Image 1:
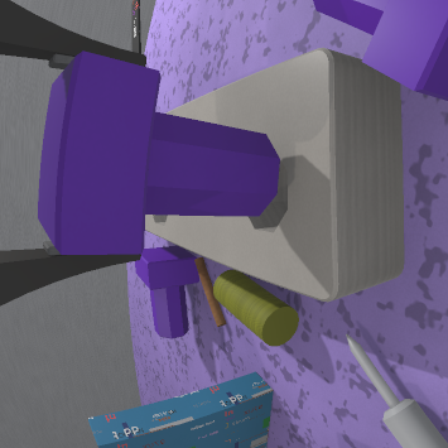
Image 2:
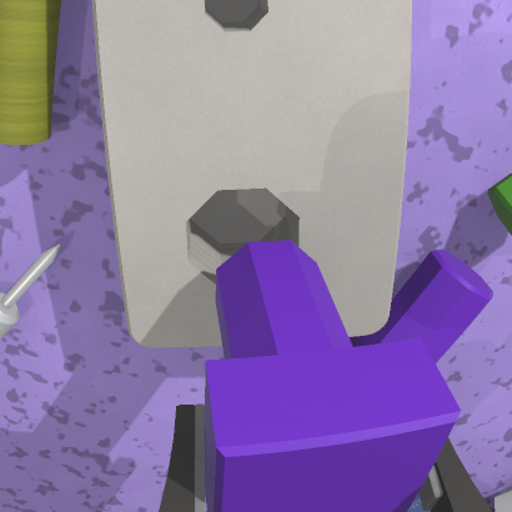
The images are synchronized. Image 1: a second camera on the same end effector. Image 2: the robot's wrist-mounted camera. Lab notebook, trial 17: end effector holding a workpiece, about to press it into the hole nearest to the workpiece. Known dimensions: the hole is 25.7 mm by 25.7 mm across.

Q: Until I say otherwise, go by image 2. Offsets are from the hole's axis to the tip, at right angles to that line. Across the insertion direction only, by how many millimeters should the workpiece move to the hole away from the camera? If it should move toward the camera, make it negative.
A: -7.1 mm
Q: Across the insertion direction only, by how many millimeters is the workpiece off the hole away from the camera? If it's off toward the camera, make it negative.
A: +7.1 mm
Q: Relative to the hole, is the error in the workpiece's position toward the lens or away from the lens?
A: Away from the lens
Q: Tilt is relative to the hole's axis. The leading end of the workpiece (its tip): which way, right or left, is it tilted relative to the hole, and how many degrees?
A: Left, 4°
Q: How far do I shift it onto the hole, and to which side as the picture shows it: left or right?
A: 3.6 mm to the left
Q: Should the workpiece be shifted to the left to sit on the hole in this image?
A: Yes
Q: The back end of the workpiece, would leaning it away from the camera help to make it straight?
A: No
